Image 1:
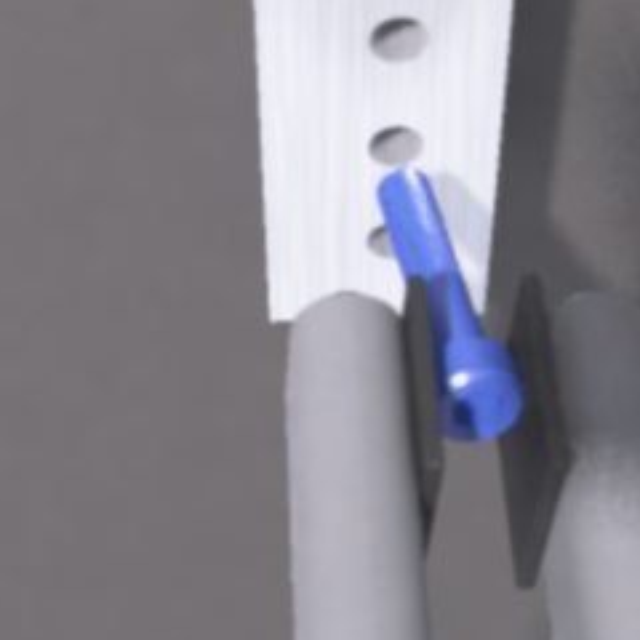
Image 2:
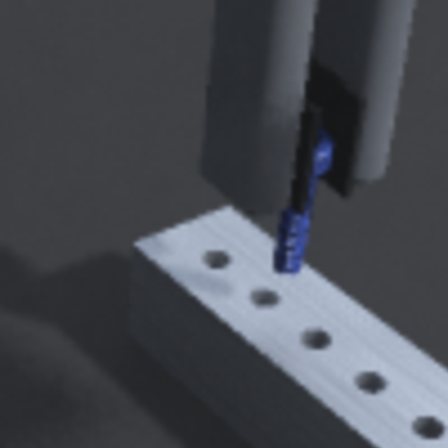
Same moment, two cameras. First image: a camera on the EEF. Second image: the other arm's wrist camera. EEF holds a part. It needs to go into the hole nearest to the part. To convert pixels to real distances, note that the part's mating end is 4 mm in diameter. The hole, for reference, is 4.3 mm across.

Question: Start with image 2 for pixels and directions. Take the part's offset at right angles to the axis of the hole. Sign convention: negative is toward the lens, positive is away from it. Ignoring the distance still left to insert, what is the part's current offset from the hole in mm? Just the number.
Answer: -2.2
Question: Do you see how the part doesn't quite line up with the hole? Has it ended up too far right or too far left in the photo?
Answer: It's ended up too far right.
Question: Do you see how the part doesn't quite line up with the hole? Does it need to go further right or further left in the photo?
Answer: It needs to go further left.
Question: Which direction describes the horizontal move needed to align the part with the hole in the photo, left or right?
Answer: Left
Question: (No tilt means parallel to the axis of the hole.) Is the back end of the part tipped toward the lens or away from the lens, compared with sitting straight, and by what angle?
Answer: Toward the lens, 11°
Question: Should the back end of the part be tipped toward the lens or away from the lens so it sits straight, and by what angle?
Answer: Away from the lens, 11°
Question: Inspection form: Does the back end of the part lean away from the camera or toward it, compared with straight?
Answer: The back end leans 11° toward the camera.
